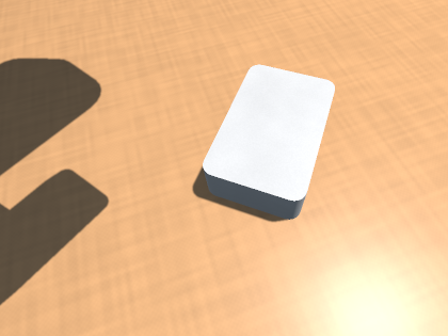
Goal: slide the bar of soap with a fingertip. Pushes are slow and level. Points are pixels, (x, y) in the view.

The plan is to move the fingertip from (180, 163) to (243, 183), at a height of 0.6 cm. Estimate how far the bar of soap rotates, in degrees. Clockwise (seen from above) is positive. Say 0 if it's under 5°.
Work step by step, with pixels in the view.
In the view, it goes mostly right.
The center of mass is at (272, 135). Projected to the push's height, it's at (272, 141).
The push's line passes below the center of mass.
Pushing right, below the center of mass, turns it counterclockwise.
Answer: -27
